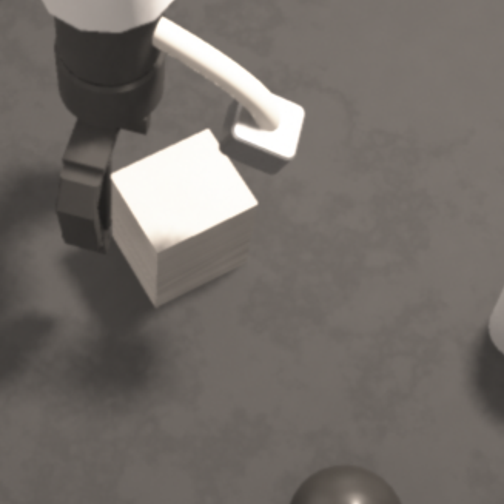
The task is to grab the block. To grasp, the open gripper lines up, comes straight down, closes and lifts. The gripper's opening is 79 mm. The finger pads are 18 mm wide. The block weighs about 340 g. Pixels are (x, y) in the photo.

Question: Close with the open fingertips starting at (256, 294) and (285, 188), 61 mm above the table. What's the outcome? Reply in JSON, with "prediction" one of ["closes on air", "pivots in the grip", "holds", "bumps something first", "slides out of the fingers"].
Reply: {"prediction": "closes on air"}
